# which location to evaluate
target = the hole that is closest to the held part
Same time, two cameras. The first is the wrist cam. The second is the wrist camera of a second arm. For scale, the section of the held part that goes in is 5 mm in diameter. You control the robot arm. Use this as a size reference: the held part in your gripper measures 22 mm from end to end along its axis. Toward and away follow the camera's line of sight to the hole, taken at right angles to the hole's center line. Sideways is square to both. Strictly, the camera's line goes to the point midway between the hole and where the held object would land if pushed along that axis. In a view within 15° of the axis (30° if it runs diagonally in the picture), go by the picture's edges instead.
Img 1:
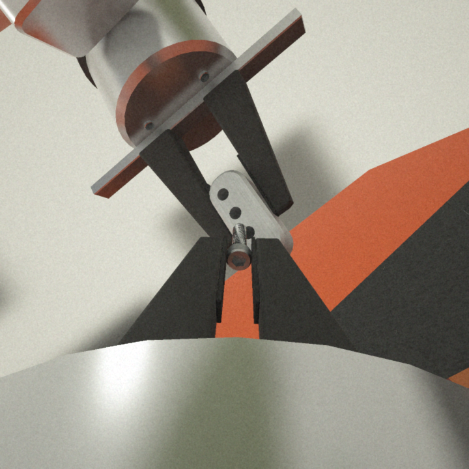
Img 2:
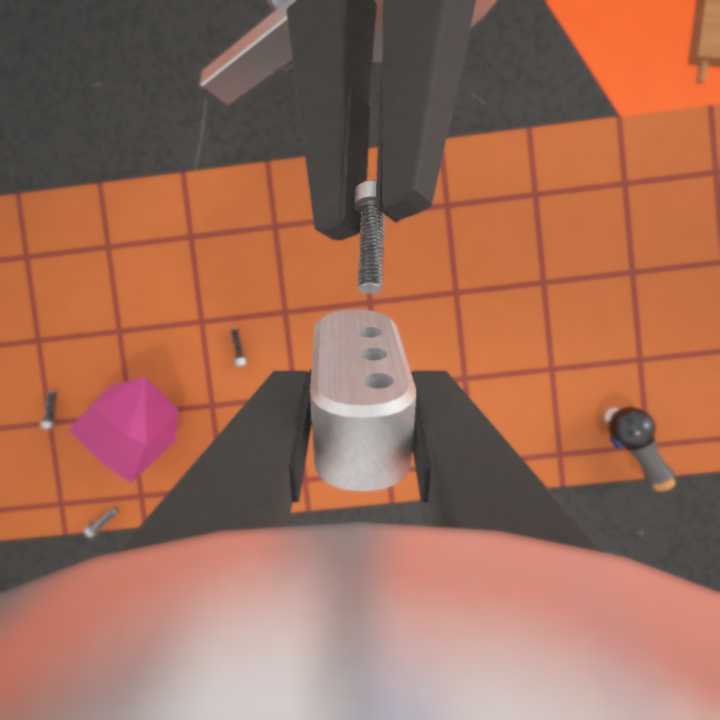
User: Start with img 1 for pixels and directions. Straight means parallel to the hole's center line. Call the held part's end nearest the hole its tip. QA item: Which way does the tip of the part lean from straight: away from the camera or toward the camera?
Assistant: The tip leans 34.1° away from the camera.
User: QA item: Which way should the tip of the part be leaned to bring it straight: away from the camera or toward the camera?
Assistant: The tip should be leaned 34.1° toward the camera.
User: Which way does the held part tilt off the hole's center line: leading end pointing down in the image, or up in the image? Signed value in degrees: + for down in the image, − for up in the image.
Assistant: -24.0
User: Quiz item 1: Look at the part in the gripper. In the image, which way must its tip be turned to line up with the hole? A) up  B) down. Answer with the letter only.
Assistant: B
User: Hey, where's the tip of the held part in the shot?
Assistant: (239, 228)
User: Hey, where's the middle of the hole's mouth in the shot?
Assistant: (248, 232)
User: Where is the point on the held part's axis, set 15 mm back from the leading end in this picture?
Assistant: (239, 249)
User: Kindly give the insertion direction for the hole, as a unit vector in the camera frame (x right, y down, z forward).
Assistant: [0.39, 0.14, 0.91]
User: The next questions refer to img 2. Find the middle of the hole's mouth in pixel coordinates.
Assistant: (369, 332)
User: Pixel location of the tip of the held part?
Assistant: (369, 289)
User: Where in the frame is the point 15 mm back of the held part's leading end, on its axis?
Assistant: (372, 220)
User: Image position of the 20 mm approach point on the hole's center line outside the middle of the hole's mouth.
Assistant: (370, 233)
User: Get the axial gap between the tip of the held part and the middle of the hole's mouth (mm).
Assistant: 9.1 mm
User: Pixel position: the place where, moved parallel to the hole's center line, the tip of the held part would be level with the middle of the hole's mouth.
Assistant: (369, 332)
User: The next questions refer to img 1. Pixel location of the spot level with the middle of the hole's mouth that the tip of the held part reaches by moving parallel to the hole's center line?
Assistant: (248, 232)
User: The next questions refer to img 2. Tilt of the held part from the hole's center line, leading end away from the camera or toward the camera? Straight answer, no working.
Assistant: Toward
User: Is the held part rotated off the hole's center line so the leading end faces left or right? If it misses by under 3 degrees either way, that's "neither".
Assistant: neither
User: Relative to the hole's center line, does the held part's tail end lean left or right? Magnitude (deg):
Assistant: Right, 1.5 degrees
